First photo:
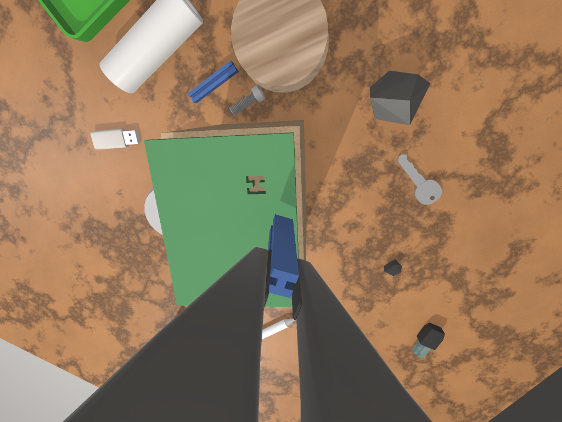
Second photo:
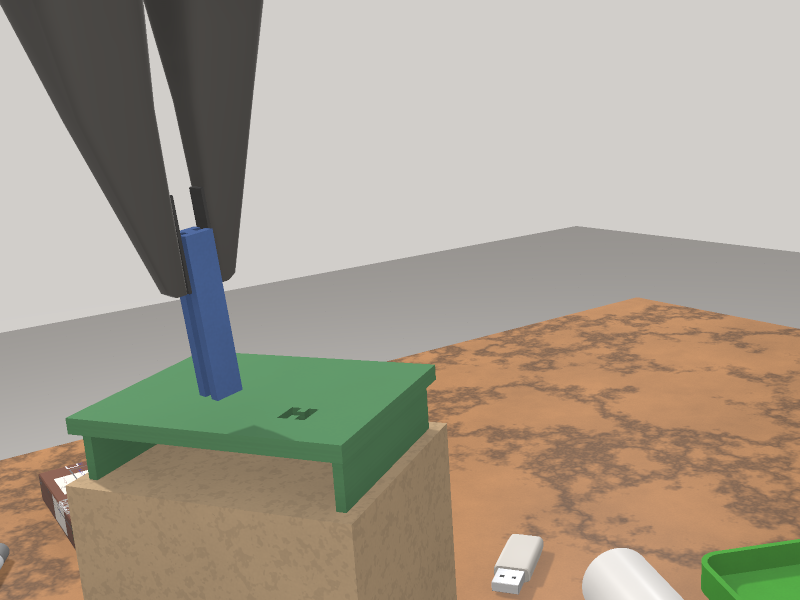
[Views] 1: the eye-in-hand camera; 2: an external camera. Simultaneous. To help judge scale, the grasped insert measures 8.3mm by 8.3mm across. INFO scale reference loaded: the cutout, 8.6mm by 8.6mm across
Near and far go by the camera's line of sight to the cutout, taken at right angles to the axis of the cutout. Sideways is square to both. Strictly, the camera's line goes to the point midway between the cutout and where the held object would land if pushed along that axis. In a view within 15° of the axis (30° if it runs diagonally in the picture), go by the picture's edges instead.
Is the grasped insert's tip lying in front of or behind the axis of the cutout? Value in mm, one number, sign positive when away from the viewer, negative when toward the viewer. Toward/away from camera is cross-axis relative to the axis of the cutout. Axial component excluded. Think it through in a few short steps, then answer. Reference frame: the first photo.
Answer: The first photo: tip at (281, 225), cutout at (255, 185)
The second photo: tip at (221, 392), cutout at (298, 413)
Let g be the gap along the axis, d the offset away from the first photo's camera, and s the offset to the right in the first photo
s ≈ 17.8 mm
In the first photo it looks 7.5 mm out along the axis: 0.3 g + 0.93 d - 0.21 s = 7.5
In the second photo it looks 8.0 mm out along the axis: 0.94 g + 0.28 d - 0.18 s = 8.0
Solving: g = 9.2 mm, d = 9.1 mm
So: 9.1
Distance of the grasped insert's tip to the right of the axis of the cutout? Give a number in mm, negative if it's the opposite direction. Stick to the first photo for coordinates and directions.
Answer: 17.8
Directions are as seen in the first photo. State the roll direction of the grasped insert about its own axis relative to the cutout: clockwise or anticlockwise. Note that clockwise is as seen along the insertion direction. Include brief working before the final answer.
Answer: Across its tip, its midline runs from (272, 222) to (290, 227)
Matched to the cutout, that would run from (271, 225) to (290, 224)
So it's rolled about 21° clockwise
So: clockwise
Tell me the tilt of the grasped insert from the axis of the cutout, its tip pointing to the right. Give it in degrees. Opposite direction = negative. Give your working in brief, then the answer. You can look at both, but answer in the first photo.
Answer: Tip at (281, 225)
30 mm back along its center line: (281, 258)
If it were straight, that would be at (273, 257)
The difference has a component of 8.0 px to the right
At about 2.89 px/mm, that's 8.0 / 2.89 = 2.8 mm
Its back end leans asin(2.8 / 30) = 5° that way, so its tip points to the left
So: -5
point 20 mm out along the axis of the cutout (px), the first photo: (246, 197)
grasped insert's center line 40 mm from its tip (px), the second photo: (193, 249)
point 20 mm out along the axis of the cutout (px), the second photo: (291, 344)
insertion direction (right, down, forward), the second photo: [0.07, 0.97, 0.23]
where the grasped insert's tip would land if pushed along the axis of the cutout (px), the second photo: (224, 423)
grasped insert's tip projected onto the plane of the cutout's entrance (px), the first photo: (283, 218)
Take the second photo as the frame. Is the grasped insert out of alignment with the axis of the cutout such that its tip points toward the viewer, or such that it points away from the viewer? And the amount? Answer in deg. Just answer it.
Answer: away, 4°
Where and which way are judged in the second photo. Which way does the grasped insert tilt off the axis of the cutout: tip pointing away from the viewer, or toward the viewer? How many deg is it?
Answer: away, 4°
